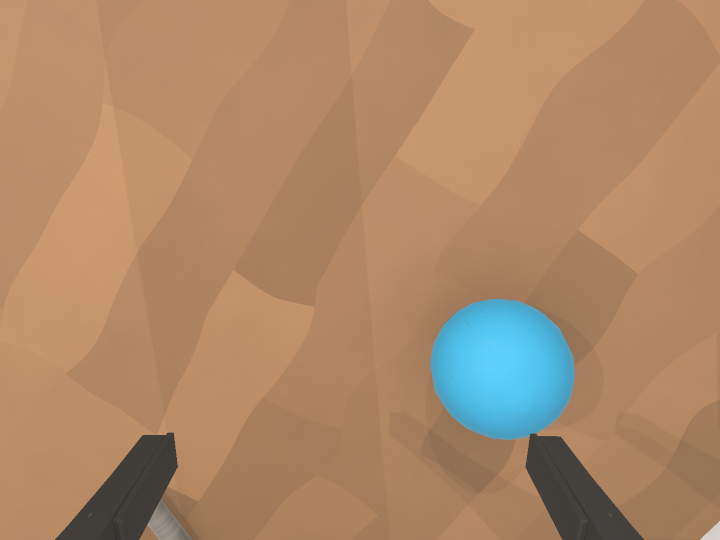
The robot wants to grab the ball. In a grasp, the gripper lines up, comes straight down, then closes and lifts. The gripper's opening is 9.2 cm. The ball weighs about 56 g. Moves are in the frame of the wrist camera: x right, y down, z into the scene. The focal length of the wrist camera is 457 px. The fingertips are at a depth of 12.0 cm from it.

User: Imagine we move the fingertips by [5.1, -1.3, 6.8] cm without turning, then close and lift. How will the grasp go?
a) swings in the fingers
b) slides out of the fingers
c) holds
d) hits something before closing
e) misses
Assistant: c

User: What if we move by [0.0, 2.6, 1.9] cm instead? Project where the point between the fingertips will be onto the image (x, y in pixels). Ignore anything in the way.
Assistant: [353, 509]
